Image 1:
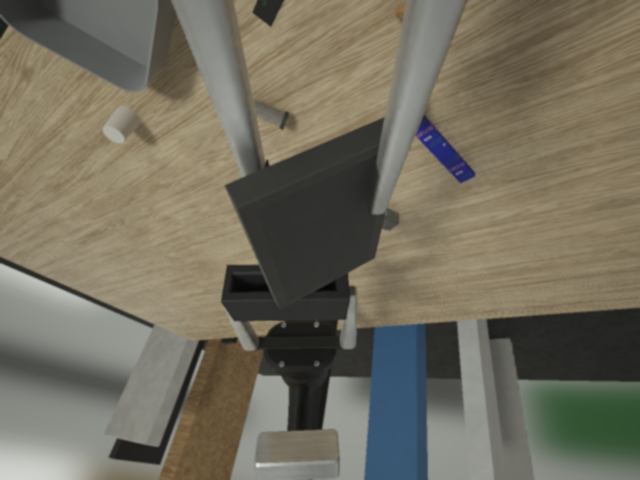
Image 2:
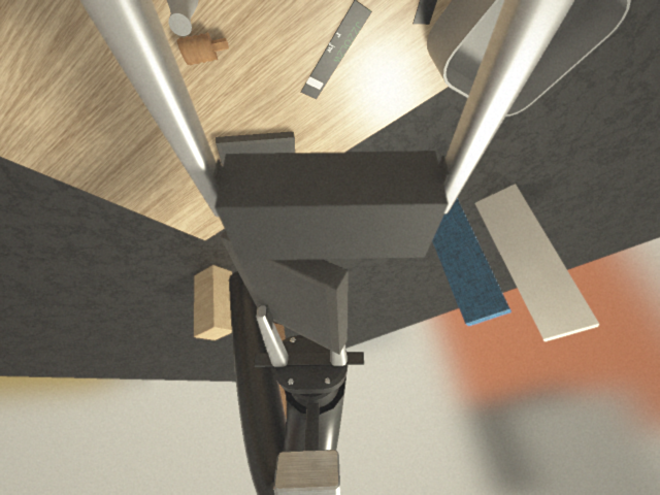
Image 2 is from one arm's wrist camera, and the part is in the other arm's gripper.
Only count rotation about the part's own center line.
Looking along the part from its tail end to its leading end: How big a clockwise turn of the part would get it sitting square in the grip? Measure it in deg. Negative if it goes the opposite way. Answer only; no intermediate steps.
29

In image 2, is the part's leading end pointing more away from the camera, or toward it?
toward

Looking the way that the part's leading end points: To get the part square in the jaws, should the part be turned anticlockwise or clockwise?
clockwise

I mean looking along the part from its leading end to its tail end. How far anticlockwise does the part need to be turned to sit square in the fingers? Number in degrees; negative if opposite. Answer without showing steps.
29
